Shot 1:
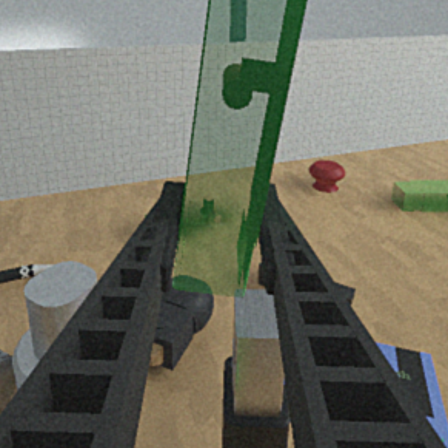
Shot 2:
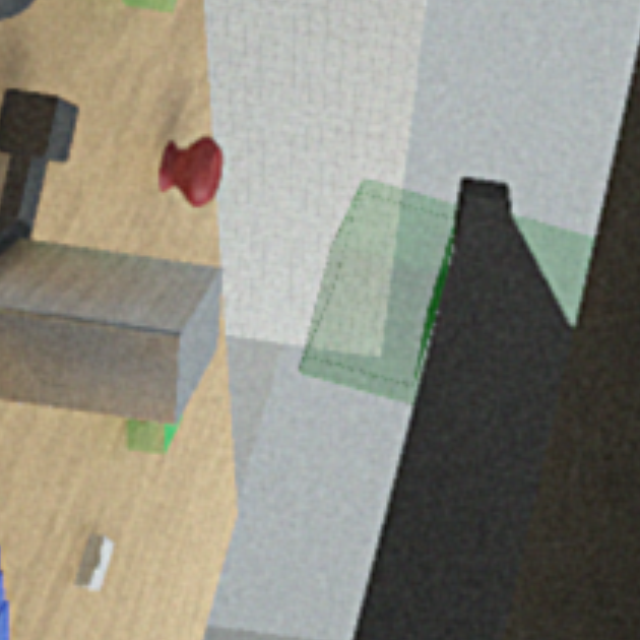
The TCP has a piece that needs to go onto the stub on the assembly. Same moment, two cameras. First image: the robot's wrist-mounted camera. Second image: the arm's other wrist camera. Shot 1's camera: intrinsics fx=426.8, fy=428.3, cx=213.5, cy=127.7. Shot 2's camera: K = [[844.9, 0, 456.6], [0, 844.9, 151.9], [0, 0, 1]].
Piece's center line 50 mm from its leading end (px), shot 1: [237, 95]

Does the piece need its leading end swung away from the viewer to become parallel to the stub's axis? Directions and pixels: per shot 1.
No

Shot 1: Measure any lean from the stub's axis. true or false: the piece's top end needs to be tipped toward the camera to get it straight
false

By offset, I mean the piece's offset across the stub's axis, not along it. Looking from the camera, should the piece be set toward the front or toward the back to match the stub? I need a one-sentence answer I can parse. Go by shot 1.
It should be set toward the back.

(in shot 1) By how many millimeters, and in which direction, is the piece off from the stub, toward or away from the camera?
2 mm toward the camera
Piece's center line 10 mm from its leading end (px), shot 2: [404, 289]
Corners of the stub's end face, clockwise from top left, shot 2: [223, 264], [217, 348], [174, 428], [179, 334]

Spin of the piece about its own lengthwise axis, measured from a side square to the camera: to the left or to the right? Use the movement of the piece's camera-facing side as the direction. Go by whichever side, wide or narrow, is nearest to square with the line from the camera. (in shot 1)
Right
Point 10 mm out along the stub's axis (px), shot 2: [271, 352]
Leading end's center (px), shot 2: [332, 268]
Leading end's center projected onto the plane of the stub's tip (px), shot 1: [209, 313]
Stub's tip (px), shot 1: [259, 312]
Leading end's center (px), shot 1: [209, 263]
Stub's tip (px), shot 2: [200, 341]
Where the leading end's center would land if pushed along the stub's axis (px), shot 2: [204, 249]

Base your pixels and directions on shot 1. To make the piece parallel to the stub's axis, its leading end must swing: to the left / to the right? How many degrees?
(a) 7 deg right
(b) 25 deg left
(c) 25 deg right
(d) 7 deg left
a
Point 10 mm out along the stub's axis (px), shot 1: [261, 284]

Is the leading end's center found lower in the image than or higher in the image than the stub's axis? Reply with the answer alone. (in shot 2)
Higher

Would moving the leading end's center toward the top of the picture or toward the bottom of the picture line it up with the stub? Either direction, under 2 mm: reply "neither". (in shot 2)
Down
